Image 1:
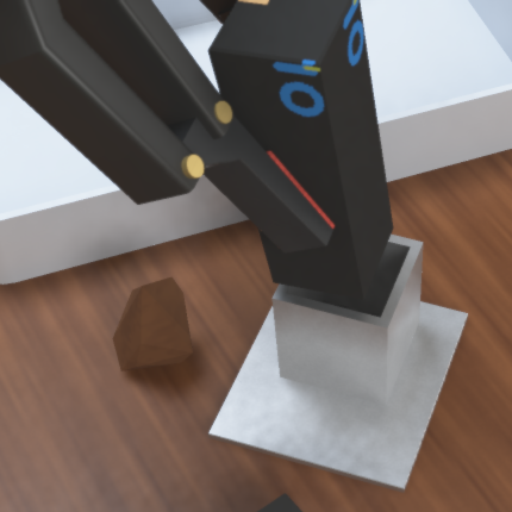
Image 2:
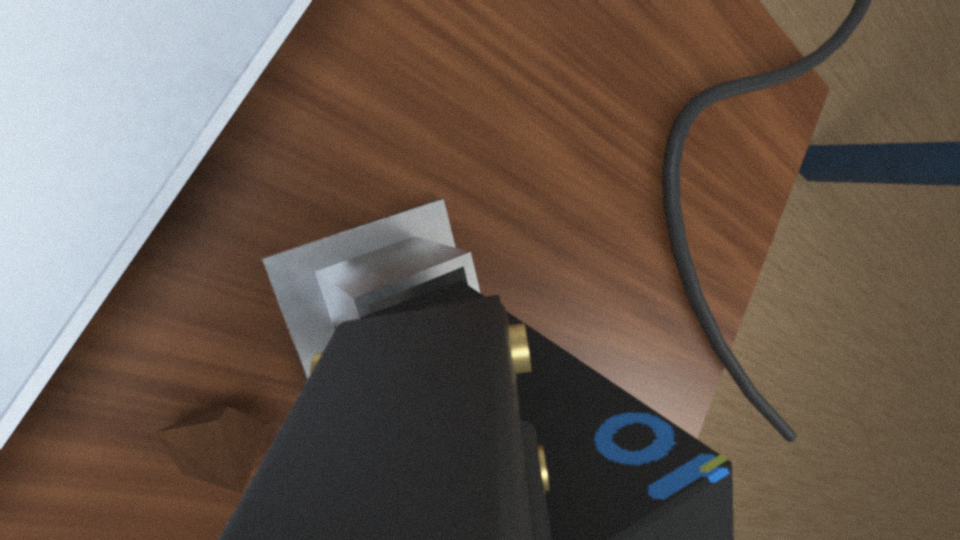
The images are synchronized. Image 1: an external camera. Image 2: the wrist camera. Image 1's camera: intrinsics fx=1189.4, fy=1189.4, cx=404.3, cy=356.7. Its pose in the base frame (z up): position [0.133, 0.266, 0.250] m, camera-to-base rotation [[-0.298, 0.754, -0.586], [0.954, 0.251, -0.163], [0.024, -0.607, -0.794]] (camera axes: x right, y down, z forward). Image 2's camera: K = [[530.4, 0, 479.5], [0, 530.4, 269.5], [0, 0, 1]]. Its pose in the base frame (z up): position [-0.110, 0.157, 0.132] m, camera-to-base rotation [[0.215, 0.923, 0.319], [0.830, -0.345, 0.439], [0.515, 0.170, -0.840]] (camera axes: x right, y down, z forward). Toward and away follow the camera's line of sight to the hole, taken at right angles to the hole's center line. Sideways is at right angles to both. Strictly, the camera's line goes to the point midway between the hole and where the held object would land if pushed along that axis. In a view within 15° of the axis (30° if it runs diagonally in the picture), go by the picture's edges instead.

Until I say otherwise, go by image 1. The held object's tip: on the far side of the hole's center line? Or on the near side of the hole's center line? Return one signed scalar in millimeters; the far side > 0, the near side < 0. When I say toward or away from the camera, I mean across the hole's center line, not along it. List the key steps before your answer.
Image 1: tip at (334, 256), hole at (349, 269)
Image 2: tip at (423, 344), hole at (431, 332)
Let g be the gap along the axis, d the offset away from image 1's camera, and s the offset to the right in image 1
s ≈ -3.7 mm
In image 1 it looks 3.3 mm out along the axis: 0.66 g + 0.75 d + 0.01 s = 3.3
In image 2 it looks 0.0 mm out along the axis: 0.51 g - 0.82 d + 0.26 s = 0.0
Solving: g = 3.7 mm, d = 1.2 mm
Answer: 1.2
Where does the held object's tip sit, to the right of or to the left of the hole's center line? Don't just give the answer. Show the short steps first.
Tip at (334, 256), hole at (349, 269)
Gap along the axis ≈ 3.7 mm
Pushed straight in, it lands at (334, 266)
Its miss has a component of 14.5 px left
Scale that way ≈ 3.91 px/mm
Offset = 14.5 / 3.91 = 3.7 mm
Answer: Left
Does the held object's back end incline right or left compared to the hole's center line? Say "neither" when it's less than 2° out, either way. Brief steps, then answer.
Tip at (334, 256)
50 mm back along its center line: (302, 107)
If it were straight, that would be at (329, 103)
The difference has a component of 26.6 px left
At about 4.55 px/mm, that's 26.6 / 4.55 = 5.8 mm
Its back end leans asin(5.8 / 50) = 7° that way, so its tip points right
Answer: Left
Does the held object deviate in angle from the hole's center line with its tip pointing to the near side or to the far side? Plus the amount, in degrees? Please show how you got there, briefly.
If it were straight, the held object would be seen about 42° from end-on
It's seen about 42° from end-on
Its back end leans 42 - 42 = 0°
Answer: 0°
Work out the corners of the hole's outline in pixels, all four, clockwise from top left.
(319, 224), (410, 246), (380, 317), (285, 293)
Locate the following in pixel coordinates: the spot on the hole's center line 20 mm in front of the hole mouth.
(348, 214)
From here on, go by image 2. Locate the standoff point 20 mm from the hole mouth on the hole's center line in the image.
(473, 358)
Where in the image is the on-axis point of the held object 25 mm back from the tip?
(469, 393)
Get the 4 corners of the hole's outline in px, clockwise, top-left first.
(368, 304), (463, 266), (485, 356), (398, 400)
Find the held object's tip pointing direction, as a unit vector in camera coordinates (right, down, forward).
[-0.44, -0.26, 0.86]
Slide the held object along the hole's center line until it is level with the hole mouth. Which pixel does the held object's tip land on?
(417, 339)
